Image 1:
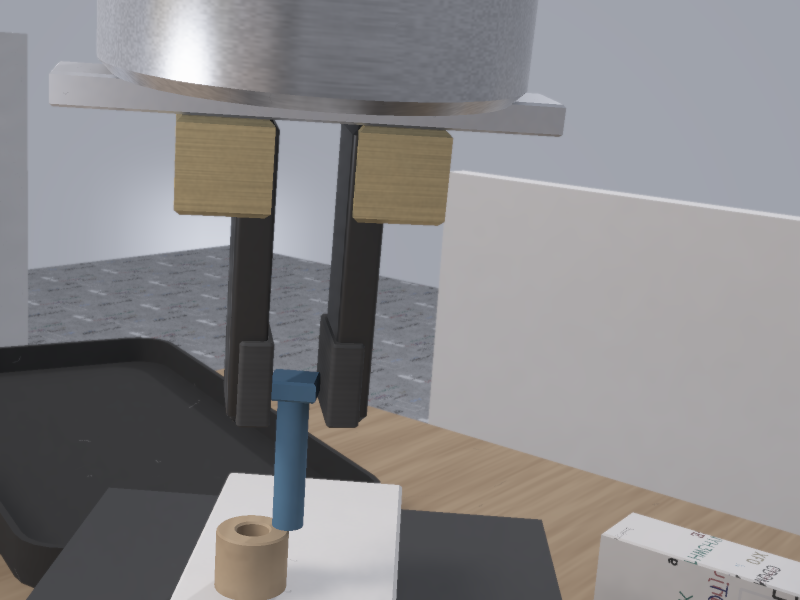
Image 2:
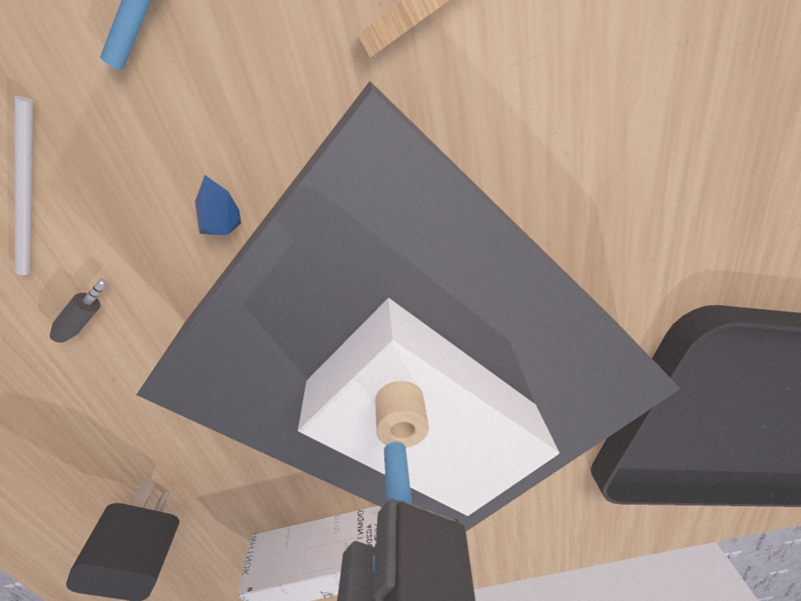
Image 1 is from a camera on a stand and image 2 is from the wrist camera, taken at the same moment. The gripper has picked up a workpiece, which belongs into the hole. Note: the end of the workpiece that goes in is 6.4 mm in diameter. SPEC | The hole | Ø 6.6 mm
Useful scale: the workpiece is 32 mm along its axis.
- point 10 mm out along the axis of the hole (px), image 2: (406, 462)
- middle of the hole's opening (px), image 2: (402, 431)
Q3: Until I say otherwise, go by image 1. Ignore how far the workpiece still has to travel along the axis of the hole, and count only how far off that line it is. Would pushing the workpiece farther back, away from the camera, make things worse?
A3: Yes
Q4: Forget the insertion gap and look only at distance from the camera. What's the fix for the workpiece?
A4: Move it toward the camera.
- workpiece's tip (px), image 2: (394, 449)
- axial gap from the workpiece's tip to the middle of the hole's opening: 0.2 mm
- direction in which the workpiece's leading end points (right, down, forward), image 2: [-0.08, -0.50, 0.86]
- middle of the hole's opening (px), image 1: (252, 528)
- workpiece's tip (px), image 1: (287, 524)
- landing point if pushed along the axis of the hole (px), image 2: (394, 449)
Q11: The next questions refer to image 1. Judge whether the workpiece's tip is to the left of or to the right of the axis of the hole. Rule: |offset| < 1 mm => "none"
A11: right
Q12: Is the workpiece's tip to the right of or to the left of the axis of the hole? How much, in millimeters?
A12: right, 7.0 mm
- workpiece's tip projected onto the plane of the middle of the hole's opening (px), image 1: (287, 525)
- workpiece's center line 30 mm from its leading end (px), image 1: (294, 383)
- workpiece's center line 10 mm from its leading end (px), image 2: (397, 481)
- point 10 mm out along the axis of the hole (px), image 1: (255, 482)
